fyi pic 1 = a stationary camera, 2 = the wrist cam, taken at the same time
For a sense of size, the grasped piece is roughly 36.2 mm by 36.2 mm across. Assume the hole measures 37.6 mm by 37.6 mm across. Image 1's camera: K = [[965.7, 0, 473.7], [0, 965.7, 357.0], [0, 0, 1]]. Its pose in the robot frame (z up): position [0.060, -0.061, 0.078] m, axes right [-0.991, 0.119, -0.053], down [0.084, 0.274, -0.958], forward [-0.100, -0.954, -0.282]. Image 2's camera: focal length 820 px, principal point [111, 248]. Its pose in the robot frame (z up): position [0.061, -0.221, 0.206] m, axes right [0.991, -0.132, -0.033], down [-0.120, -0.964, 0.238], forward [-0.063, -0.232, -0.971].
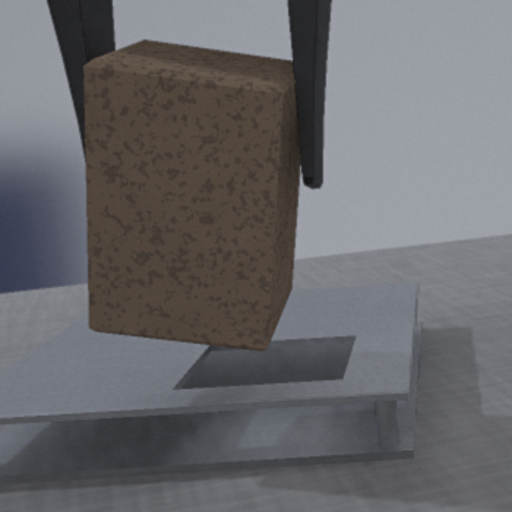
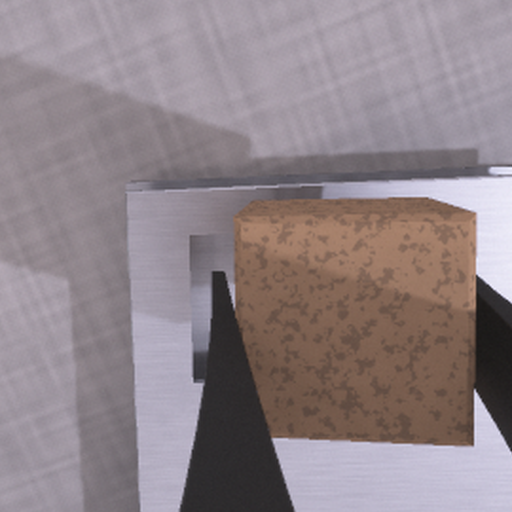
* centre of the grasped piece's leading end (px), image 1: [198, 312]
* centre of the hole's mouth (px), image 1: [271, 360]
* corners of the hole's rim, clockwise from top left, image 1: [210, 344], [356, 335], [342, 379], [171, 389]
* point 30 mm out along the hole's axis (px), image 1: [257, 235]
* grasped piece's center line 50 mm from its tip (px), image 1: [205, 84]
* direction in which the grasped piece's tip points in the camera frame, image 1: [-0.14, 0.90, 0.40]
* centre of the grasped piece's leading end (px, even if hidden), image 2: [337, 280]
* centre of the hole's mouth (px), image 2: [269, 307]
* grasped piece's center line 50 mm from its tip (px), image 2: [350, 325]
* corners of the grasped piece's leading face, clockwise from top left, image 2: [258, 205], [419, 202], [418, 357], [260, 354]
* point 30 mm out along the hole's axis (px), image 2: [291, 352]
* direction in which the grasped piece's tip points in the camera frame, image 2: [0.23, -0.11, 0.97]
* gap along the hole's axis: 15.3 mm
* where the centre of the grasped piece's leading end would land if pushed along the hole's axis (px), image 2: [322, 262]
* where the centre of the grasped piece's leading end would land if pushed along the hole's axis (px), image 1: [207, 377]
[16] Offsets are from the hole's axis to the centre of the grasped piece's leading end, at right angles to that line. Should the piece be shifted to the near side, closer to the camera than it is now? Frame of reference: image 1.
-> No
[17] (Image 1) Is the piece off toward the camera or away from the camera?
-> toward the camera
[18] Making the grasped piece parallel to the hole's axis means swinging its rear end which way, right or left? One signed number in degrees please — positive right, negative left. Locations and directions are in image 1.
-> -9
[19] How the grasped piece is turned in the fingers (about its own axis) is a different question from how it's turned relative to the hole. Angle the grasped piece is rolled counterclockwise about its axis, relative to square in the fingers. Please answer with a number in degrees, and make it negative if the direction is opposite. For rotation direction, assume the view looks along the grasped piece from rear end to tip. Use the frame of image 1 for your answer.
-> -1
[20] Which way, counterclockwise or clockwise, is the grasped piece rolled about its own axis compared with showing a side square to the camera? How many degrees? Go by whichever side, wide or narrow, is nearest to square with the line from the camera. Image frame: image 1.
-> clockwise, 12°
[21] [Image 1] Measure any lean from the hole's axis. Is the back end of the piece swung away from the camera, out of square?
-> No
